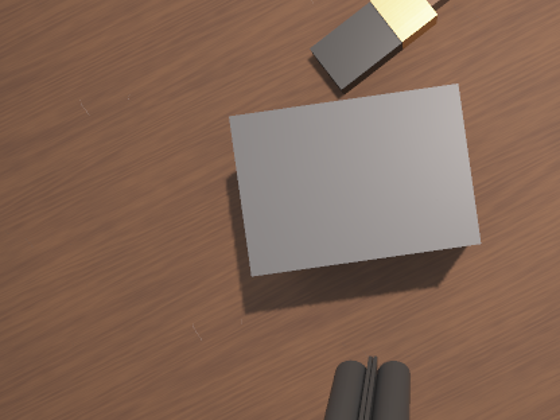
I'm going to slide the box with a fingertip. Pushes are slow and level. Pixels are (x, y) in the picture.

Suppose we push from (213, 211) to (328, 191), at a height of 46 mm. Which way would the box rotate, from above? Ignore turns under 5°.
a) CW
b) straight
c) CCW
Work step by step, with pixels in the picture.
In the picture, it goes mostly right.
The center of mass is at (363, 188).
The push's line passes through the center of mass.
Pushing right, through the center of mass, slides it with almost no turn.
Answer: b
